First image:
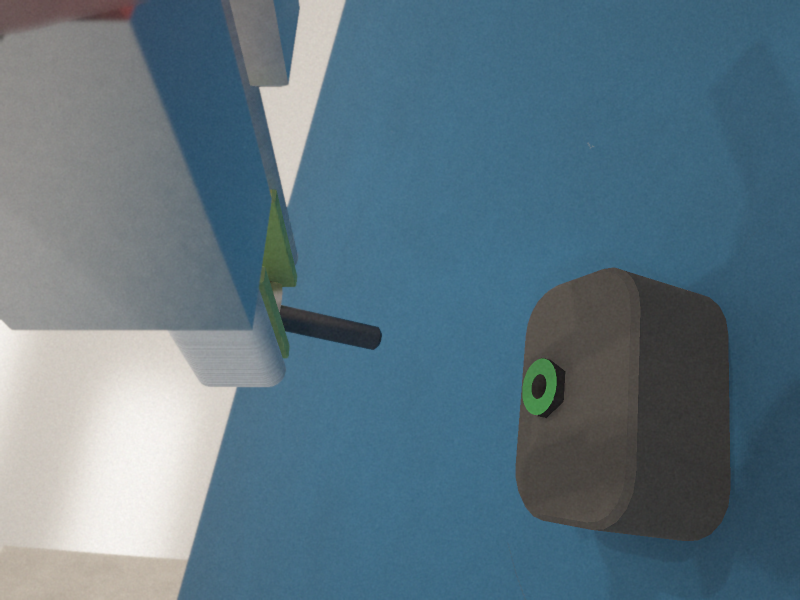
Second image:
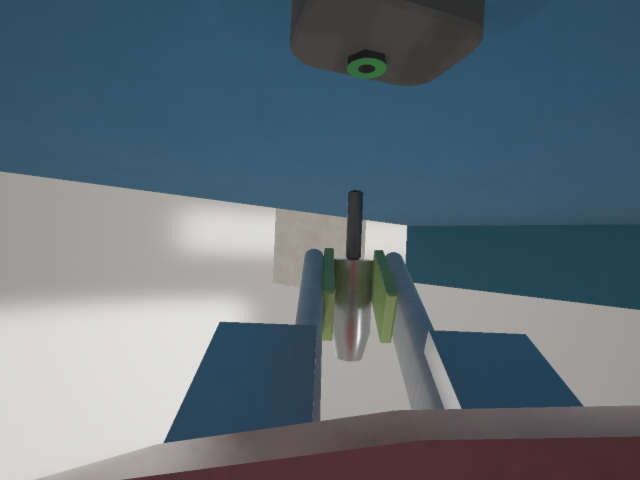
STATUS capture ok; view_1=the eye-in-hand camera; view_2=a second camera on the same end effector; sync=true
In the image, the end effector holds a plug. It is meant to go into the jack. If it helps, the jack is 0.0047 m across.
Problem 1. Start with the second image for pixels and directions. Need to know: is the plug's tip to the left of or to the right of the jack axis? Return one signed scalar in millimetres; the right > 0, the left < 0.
-2
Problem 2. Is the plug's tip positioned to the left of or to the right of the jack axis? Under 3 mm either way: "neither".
neither
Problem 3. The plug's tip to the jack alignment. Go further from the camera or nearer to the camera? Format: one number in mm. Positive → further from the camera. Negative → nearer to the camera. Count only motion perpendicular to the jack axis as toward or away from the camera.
2
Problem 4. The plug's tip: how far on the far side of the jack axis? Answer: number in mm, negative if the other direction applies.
-2
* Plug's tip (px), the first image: (378, 339)
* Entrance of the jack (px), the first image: (538, 386)
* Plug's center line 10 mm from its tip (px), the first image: (321, 326)
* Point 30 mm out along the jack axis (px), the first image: (391, 354)
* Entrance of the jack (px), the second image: (366, 68)
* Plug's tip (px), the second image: (355, 191)
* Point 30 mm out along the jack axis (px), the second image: (362, 180)
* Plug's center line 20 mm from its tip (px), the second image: (352, 267)
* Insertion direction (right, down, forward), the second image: [0.04, -1.00, 0.01]
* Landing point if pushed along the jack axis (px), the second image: (360, 65)
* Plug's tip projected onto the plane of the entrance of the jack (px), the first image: (542, 375)
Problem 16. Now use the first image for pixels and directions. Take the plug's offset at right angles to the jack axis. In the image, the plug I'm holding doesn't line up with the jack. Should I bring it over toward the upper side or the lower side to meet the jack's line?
lower
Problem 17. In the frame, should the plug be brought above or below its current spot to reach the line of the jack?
Below
